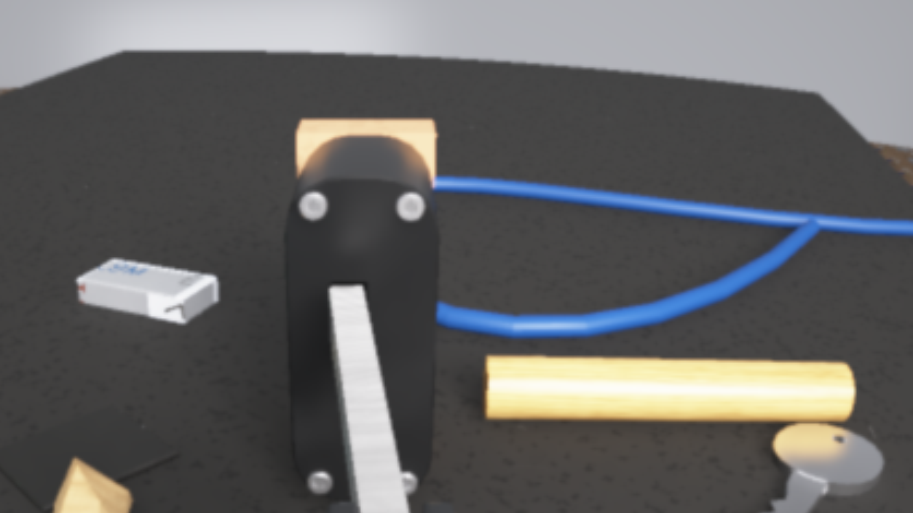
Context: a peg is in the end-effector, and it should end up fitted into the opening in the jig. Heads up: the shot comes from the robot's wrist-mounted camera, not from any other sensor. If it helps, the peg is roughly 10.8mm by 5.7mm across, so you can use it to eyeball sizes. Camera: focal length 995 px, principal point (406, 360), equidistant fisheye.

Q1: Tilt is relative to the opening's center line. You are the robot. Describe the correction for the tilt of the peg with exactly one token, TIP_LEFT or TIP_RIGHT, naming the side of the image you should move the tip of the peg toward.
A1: TIP_RIGHT
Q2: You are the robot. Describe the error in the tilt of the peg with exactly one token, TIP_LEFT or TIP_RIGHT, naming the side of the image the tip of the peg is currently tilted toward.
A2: TIP_LEFT
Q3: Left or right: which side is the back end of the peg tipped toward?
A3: Right
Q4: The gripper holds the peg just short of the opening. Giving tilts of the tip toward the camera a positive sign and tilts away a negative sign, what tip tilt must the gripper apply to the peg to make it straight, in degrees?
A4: -2°
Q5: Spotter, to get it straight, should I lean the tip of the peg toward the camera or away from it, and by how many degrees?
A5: Away from the camera, 2°
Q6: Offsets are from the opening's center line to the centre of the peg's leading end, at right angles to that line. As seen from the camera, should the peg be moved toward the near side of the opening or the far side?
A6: far
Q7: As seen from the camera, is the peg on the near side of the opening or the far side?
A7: near
